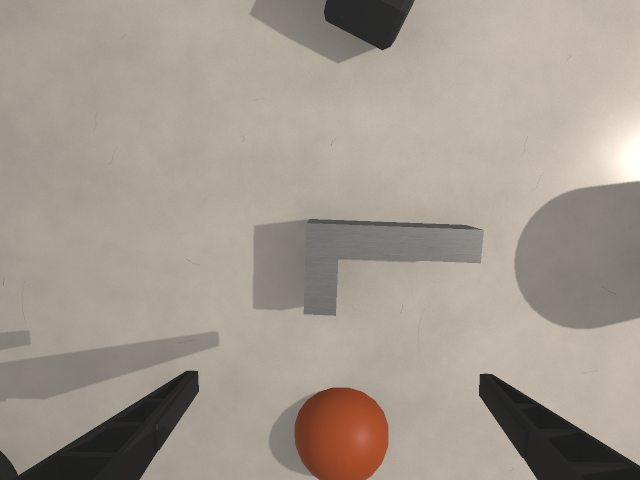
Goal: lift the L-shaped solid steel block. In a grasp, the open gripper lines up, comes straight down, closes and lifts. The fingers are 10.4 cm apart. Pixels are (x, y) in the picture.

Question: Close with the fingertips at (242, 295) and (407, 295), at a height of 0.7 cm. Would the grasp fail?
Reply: No.
